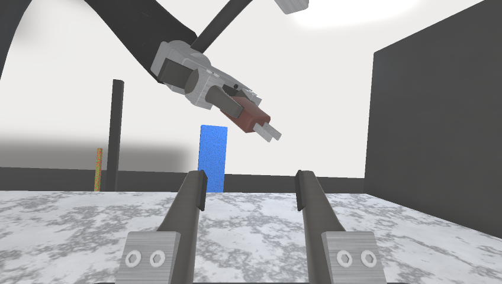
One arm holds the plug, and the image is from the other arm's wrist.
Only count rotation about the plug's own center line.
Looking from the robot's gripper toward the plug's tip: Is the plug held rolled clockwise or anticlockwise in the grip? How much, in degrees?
12.1° clockwise
